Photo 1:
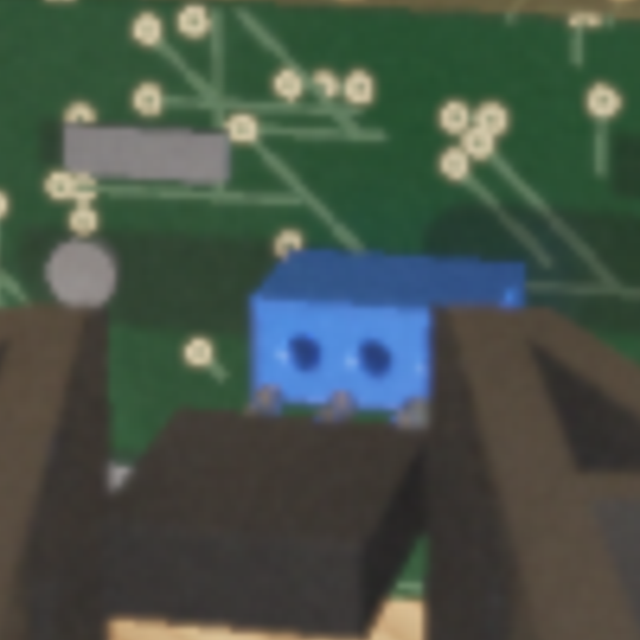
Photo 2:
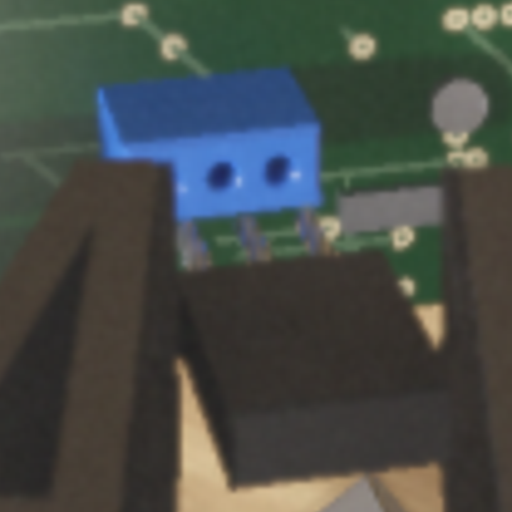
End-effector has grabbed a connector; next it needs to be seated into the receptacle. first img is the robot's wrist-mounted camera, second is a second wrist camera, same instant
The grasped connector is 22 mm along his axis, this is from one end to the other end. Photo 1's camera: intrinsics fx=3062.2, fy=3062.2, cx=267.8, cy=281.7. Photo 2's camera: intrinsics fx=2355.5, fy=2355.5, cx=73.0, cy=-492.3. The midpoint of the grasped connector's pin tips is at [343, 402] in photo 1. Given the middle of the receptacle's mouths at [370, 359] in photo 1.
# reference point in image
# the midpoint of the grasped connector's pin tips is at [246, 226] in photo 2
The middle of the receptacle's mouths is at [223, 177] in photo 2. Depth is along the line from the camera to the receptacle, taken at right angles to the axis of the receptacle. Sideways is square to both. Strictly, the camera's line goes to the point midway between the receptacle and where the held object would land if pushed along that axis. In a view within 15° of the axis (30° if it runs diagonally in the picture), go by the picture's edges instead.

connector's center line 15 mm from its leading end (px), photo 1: [265, 523]
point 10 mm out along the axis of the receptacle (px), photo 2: [261, 259]
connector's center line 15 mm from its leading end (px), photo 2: [311, 366]
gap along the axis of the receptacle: 6.1 mm
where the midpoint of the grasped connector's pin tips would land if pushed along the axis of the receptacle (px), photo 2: [223, 177]
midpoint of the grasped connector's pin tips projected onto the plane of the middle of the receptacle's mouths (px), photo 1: [370, 359]

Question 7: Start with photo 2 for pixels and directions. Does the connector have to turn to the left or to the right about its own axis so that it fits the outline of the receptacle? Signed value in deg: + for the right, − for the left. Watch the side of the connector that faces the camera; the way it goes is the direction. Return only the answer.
0

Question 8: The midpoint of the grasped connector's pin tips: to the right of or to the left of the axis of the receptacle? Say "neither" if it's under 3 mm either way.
neither
